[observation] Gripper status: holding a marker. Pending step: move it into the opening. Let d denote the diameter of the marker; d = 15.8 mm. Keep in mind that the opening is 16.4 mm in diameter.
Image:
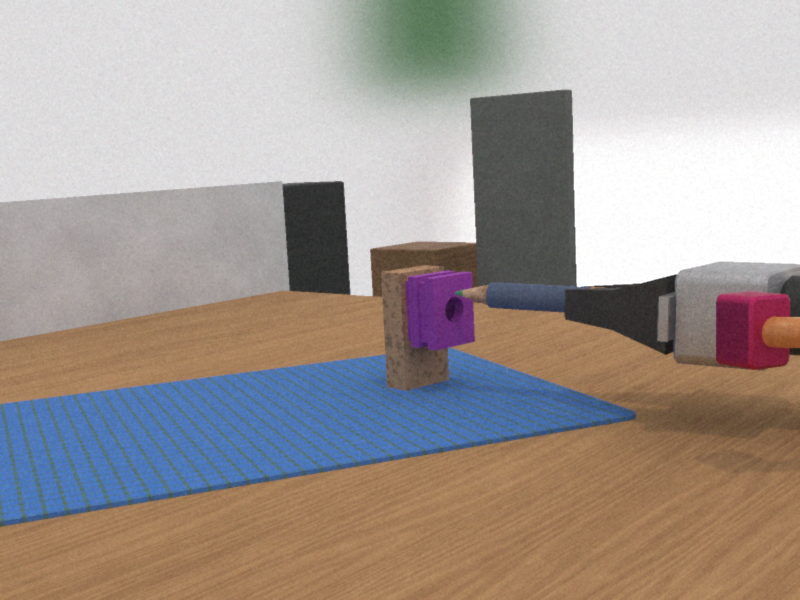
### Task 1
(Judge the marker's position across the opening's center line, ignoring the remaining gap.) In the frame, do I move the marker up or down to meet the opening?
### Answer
down

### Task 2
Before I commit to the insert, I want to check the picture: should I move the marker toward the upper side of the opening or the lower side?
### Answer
Move it toward the lower side in the picture.

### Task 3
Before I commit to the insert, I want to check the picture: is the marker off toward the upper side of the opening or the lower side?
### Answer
It's off toward the upper side in the picture.

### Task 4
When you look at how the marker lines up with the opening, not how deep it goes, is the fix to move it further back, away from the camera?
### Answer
Yes

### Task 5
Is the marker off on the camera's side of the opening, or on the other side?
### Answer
the camera's side

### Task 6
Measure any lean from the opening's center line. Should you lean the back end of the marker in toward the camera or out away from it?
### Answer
toward

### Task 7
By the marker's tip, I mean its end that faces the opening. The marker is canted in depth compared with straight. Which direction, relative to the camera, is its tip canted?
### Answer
Toward the camera

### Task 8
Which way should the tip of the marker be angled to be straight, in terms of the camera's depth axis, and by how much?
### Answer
Away from the camera, 15°

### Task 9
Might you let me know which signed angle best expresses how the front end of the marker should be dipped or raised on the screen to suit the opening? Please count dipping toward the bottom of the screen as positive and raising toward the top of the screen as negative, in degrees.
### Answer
-2°

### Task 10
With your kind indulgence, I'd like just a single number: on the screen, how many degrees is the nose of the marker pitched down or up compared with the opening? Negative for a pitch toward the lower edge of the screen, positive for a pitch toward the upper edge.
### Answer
-2°

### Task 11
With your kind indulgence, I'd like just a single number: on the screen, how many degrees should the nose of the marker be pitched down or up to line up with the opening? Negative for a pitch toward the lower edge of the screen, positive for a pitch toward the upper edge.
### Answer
+2°
